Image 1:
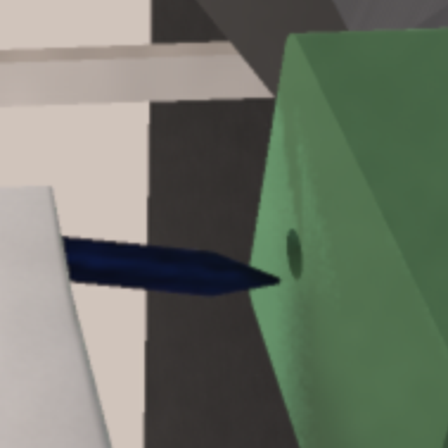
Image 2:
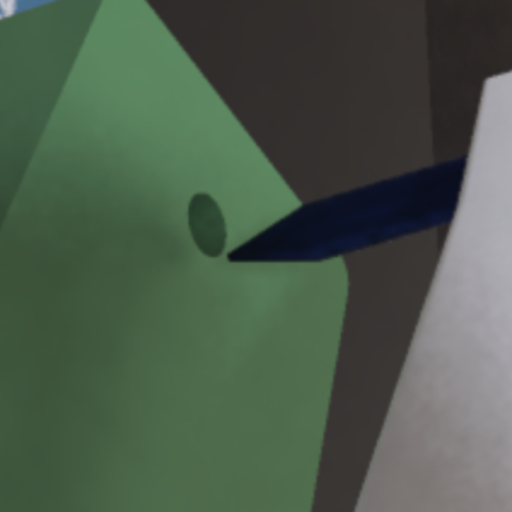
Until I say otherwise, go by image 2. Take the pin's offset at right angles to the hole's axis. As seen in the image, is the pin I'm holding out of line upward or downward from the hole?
downward

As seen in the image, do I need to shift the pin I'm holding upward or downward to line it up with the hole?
upward

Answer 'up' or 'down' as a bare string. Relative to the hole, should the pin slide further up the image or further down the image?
up

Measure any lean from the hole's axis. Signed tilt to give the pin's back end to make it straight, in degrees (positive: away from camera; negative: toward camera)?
-8°

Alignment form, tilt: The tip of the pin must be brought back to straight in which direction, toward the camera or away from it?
The tip must be brought back 8° away from the camera.

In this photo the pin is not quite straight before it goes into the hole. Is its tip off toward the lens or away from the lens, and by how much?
Toward the lens, 8°

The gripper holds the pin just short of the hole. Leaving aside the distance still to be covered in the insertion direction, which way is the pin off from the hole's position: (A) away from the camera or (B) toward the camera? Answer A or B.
B

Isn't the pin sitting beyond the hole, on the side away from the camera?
No

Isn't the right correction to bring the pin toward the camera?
No
